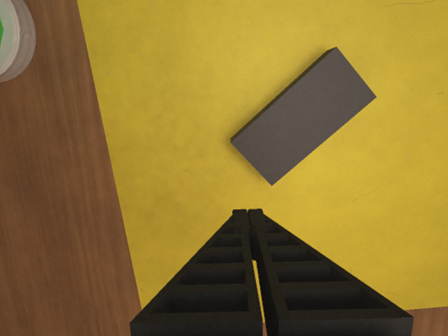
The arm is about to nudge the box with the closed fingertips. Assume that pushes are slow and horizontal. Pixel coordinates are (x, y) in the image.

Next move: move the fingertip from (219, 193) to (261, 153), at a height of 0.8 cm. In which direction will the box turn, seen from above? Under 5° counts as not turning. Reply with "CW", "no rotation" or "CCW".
no rotation
